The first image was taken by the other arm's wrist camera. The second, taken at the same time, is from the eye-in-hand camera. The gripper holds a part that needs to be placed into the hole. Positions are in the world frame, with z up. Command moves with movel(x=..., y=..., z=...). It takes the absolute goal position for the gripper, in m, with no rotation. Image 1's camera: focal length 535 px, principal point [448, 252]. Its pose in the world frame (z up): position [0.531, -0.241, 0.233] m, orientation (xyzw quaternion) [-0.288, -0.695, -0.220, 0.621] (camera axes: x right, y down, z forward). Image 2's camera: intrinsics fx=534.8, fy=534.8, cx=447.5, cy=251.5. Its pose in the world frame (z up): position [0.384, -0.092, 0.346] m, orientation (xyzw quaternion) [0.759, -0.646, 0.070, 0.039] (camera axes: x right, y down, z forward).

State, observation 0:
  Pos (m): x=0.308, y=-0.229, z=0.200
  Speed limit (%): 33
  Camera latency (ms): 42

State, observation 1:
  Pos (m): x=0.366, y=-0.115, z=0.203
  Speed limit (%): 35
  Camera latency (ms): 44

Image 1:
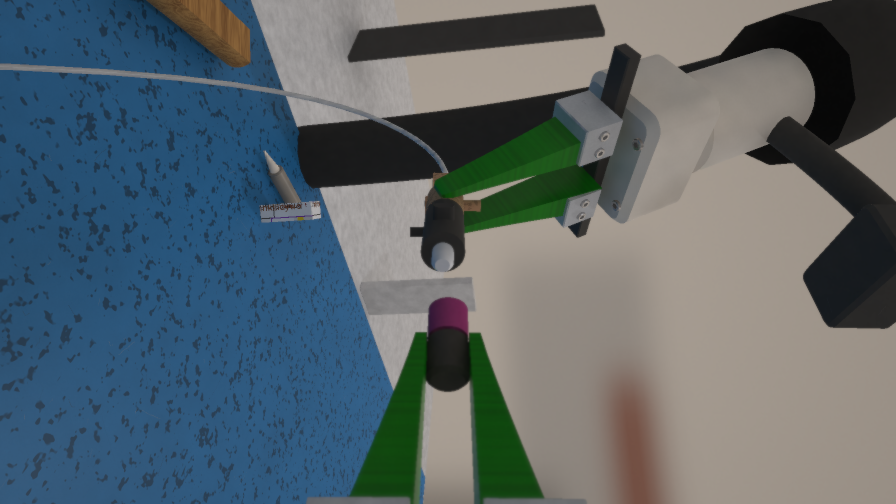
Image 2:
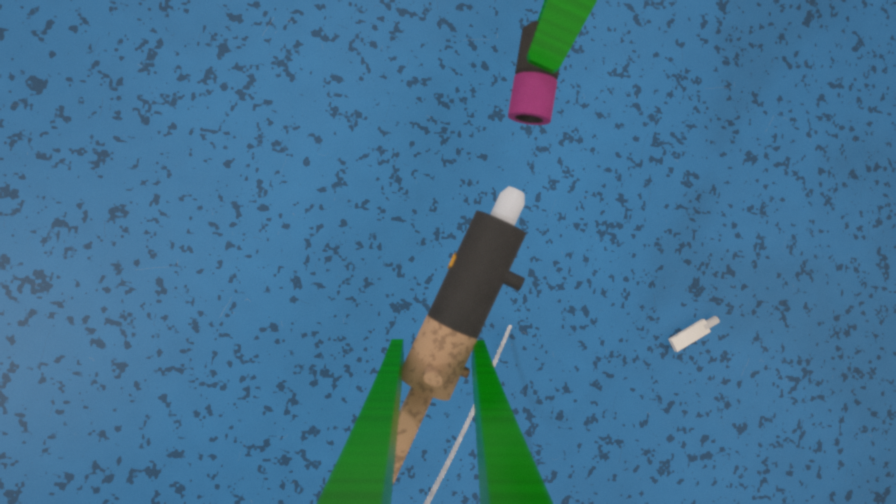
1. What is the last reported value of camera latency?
44 ms
